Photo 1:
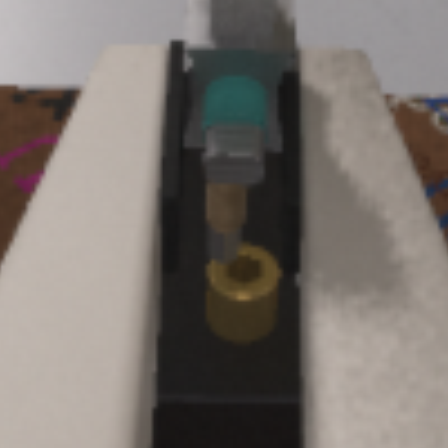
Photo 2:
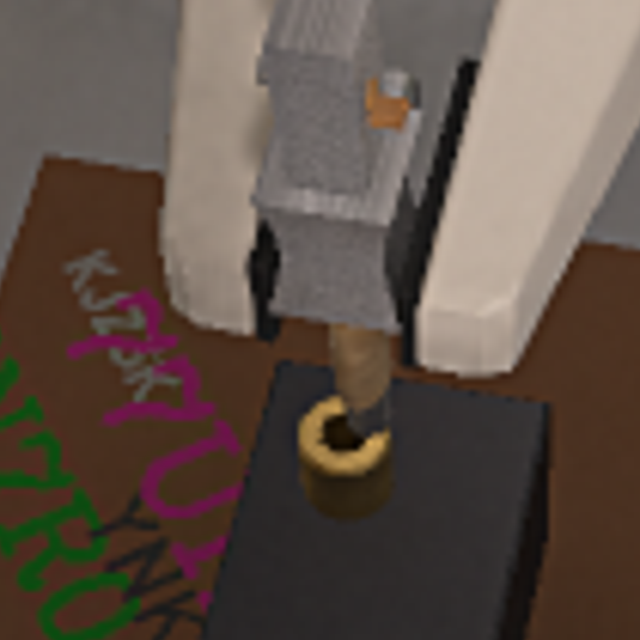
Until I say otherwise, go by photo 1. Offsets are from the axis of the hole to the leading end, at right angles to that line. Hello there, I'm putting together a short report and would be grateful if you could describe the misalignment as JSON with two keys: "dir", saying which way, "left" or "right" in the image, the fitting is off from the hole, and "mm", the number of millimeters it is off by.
{"dir": "left", "mm": 2.4}
